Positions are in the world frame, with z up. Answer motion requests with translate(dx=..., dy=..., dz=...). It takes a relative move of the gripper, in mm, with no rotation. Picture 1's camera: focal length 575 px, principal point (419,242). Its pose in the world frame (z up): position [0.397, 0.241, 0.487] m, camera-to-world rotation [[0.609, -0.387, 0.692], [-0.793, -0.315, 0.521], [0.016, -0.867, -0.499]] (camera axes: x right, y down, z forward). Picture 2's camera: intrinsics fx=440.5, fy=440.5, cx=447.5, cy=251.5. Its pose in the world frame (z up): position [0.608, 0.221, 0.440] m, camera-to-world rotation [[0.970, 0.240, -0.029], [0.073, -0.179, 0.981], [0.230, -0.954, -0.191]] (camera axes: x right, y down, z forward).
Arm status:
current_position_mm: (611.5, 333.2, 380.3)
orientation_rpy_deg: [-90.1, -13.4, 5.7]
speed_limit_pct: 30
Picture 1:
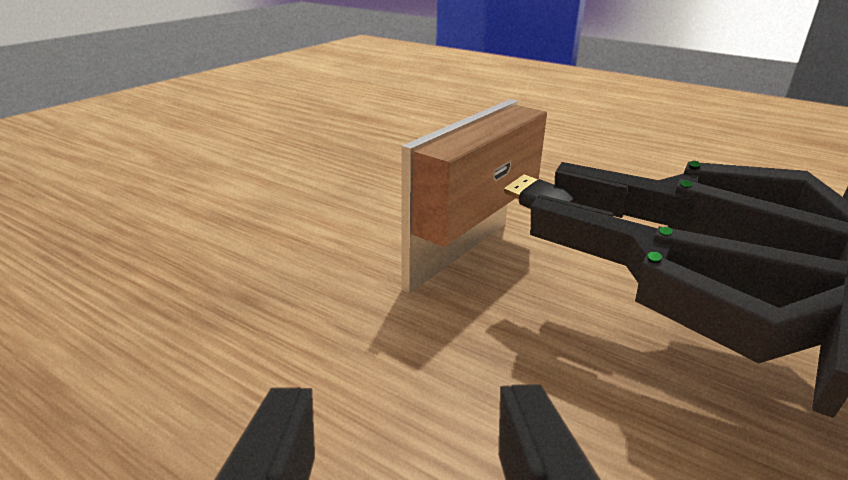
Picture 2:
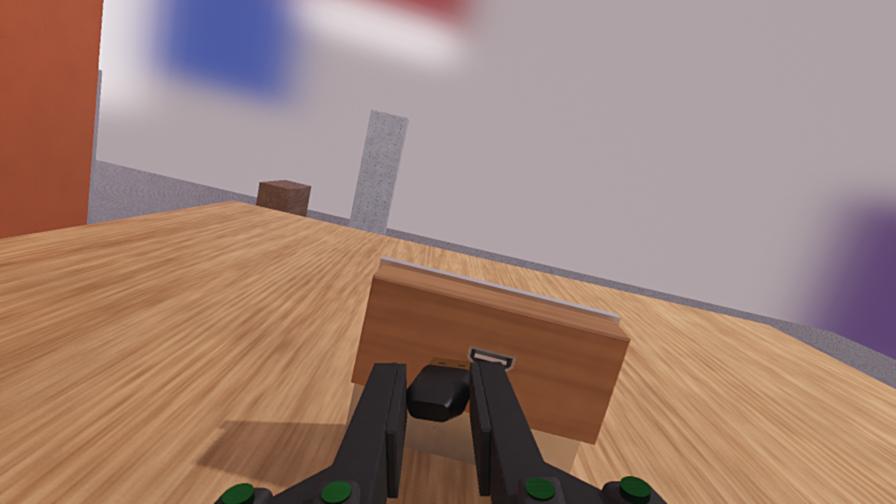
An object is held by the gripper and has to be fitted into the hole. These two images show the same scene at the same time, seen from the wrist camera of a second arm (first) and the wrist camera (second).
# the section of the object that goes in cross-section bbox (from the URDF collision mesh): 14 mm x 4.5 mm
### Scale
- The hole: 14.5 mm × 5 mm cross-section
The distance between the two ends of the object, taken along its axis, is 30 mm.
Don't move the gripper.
translate(dx=0.0, dy=0.0, dz=0.0)
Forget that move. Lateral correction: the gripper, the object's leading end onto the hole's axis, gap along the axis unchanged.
translate(dx=12.1, dy=0.0, dz=-0.7)
